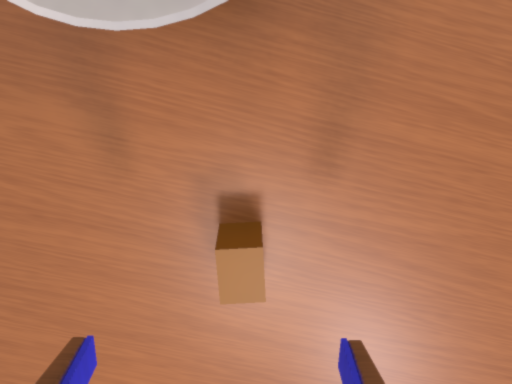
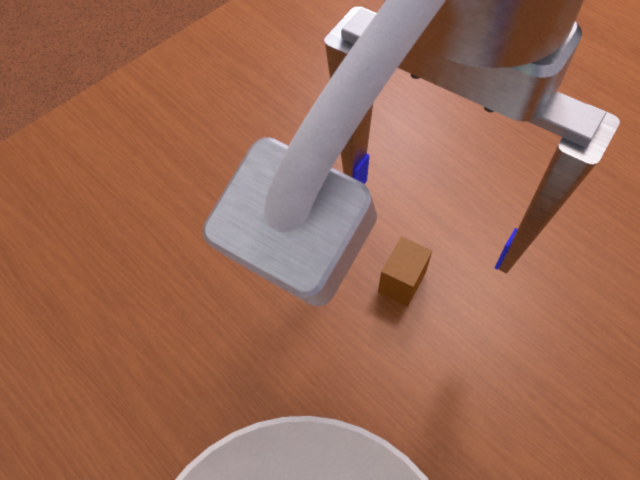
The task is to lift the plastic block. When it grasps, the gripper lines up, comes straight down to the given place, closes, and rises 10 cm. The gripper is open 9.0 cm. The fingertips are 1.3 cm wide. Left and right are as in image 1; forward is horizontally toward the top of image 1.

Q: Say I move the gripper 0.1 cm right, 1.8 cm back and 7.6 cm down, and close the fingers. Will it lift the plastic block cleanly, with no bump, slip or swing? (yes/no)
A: yes
